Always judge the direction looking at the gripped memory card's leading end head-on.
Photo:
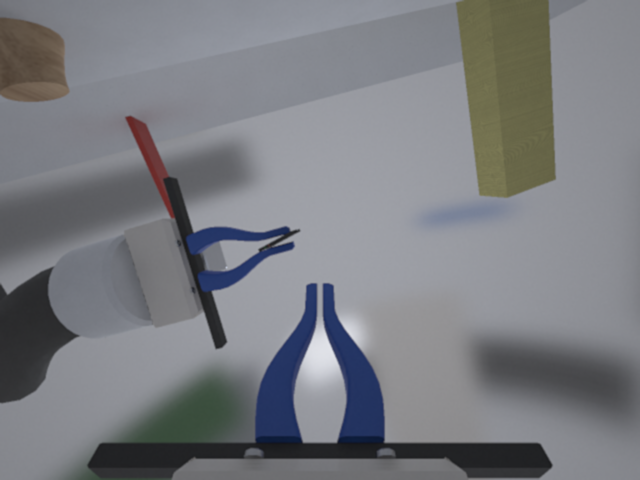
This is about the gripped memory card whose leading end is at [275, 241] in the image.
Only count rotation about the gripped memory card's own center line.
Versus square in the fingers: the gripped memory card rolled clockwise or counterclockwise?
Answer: counterclockwise
